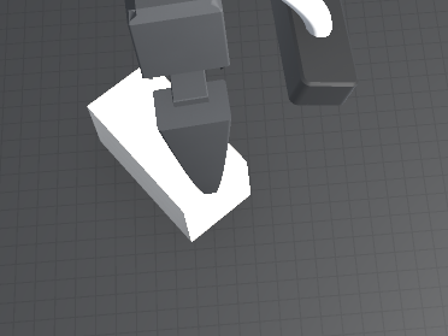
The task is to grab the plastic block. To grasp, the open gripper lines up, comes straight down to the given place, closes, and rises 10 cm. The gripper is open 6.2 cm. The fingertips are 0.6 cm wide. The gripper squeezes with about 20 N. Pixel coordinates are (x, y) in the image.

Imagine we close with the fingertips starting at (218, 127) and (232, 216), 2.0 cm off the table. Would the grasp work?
No
